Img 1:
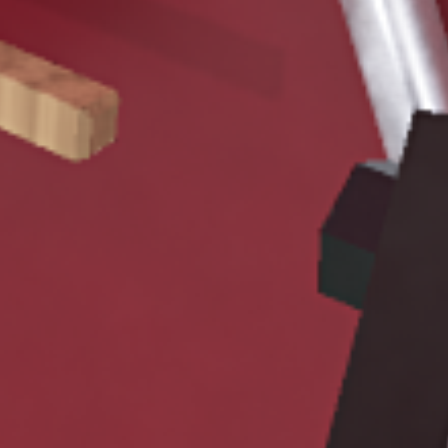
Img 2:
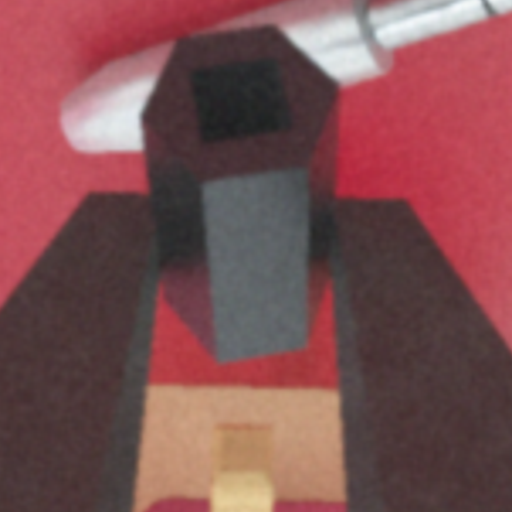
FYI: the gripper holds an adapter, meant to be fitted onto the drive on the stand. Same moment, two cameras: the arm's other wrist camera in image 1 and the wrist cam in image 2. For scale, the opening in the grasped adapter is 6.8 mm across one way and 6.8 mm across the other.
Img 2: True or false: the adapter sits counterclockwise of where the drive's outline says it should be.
True.
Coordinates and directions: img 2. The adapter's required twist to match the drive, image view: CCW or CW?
CW
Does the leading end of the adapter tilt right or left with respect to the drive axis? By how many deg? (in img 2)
right, 2 degrees
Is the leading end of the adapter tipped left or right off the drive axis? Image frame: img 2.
right
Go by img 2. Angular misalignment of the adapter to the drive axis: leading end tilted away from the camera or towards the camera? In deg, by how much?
0 degrees
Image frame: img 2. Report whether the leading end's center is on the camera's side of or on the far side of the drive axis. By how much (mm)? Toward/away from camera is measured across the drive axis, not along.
far side, 2.6 mm
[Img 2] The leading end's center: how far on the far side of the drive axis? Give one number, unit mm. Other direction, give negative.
2.6
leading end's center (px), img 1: (352, 224)
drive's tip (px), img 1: (103, 129)
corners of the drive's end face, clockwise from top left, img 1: (89, 115), (121, 98), (117, 142), (85, 160)
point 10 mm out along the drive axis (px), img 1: (183, 164)
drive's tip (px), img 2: (242, 450)
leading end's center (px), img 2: (248, 287)
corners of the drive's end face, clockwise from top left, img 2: (218, 424), (268, 425), (268, 477), (216, 476)
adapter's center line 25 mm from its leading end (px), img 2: (241, 118)
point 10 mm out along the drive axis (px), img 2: (243, 407)
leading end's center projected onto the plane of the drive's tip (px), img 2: (245, 425)
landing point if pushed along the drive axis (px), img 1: (118, 122)
